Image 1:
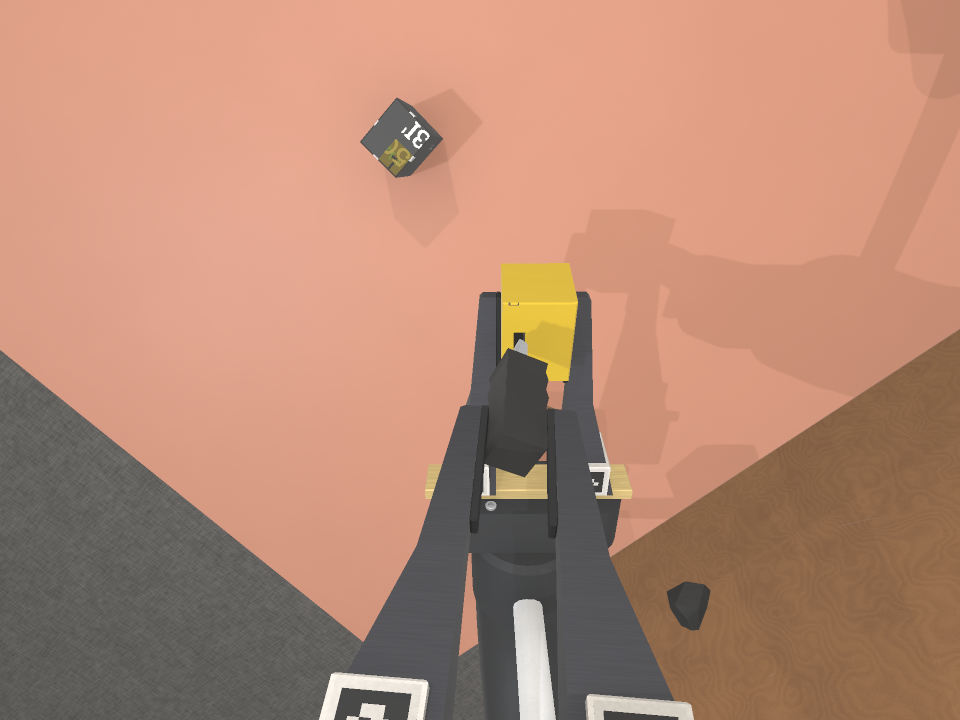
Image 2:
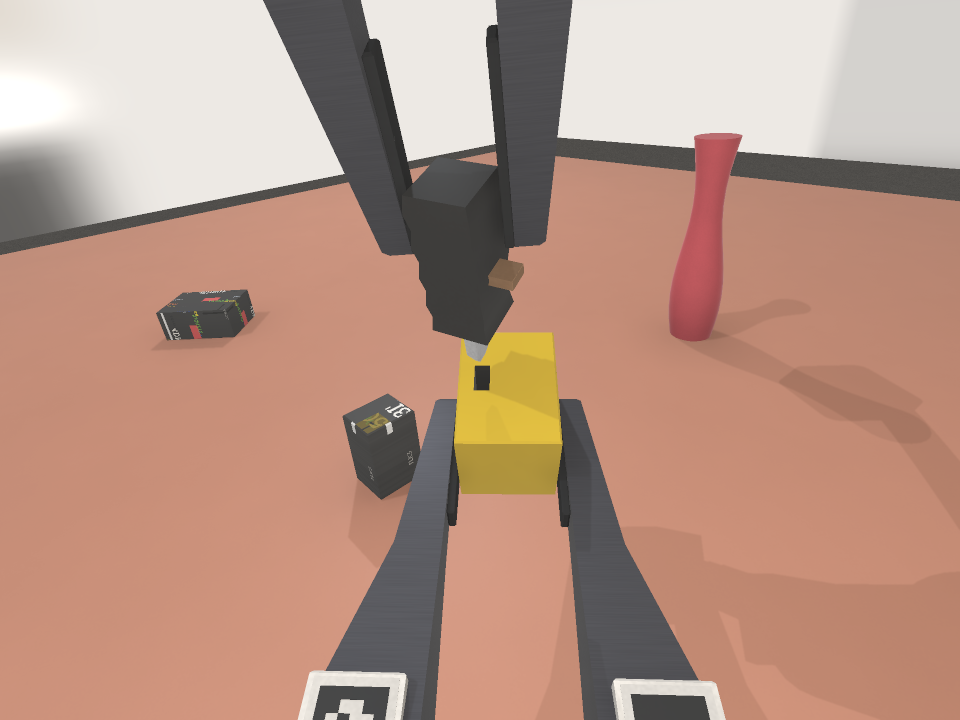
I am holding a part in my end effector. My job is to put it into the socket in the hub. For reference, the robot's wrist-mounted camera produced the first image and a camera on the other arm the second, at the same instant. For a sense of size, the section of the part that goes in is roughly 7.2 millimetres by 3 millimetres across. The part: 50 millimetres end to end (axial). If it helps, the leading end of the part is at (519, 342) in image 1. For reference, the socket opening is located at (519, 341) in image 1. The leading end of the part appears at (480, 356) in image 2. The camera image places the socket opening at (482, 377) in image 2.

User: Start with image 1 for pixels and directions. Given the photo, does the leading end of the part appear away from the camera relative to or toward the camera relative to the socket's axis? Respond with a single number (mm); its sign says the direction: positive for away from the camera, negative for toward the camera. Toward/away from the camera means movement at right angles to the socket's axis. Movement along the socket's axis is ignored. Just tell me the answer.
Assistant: -3.1
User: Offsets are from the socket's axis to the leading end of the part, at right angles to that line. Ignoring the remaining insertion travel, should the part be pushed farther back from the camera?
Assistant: Yes.
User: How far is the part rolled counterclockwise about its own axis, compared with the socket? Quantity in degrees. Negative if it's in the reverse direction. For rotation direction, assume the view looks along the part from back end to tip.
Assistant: -24
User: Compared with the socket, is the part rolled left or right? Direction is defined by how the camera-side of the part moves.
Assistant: Right
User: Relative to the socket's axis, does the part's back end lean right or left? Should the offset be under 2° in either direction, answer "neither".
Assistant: Left
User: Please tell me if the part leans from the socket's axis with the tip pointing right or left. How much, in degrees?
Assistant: Right, 4°
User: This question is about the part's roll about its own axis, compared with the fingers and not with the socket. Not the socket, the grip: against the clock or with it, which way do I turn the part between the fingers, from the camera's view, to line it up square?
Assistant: against
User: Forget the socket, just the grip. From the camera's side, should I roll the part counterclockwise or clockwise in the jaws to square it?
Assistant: counterclockwise
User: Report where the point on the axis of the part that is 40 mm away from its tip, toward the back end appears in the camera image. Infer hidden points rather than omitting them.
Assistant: (515, 429)
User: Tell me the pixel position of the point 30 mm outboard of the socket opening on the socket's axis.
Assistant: (523, 401)
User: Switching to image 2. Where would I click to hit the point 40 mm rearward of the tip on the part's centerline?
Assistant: (458, 225)
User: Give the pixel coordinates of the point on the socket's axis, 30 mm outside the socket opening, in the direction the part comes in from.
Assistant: (476, 290)
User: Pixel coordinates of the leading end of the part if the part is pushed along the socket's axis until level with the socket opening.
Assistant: (481, 368)
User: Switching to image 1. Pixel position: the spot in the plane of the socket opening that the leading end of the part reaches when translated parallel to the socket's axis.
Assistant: (518, 334)
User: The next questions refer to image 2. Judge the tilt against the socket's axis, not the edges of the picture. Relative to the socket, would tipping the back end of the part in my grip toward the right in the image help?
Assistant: Yes
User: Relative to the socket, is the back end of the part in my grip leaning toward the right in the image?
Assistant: No
